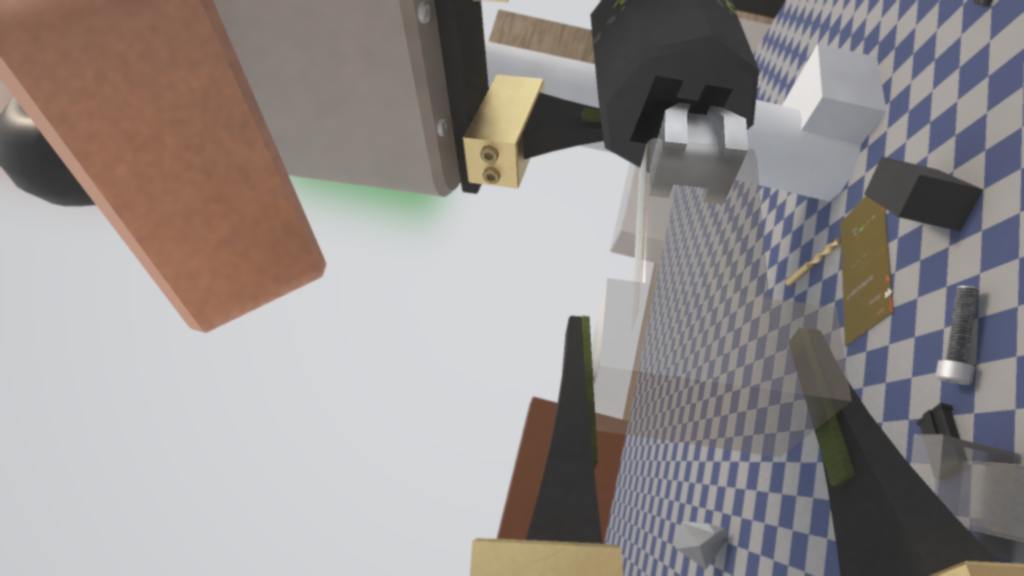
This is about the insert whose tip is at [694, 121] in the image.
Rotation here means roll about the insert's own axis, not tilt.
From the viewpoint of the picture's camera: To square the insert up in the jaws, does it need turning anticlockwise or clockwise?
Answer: Clockwise
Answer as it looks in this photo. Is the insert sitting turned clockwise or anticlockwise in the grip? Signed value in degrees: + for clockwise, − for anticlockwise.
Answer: -2
